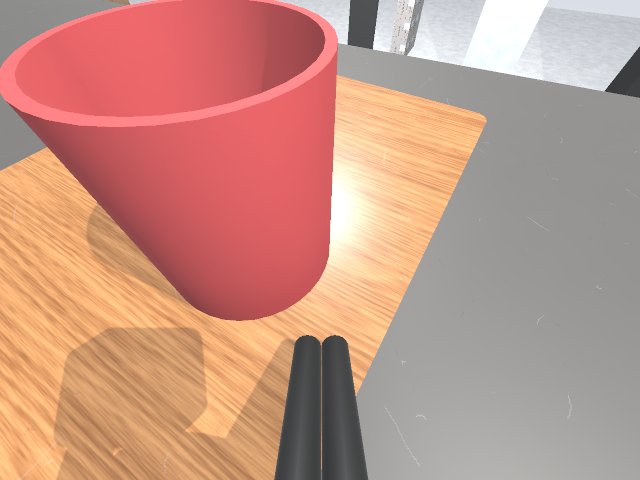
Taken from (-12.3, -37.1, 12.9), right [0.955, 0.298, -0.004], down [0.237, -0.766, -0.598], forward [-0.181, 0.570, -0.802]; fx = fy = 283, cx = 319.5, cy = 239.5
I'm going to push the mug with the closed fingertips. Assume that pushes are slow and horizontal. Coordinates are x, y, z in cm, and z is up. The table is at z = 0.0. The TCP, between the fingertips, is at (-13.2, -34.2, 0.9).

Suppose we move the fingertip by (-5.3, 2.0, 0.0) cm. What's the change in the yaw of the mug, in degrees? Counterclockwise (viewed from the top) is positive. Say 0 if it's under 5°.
-22
